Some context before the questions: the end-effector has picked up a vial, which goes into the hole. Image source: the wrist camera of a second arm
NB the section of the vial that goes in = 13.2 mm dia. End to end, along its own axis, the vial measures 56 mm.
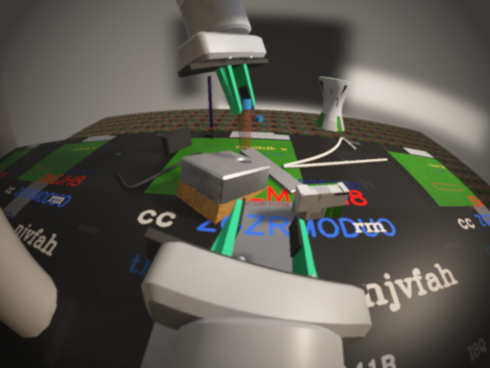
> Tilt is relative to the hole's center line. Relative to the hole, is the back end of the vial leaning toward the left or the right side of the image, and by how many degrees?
Toward the left side, 11 degrees
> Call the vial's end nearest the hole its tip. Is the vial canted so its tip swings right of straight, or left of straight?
Right
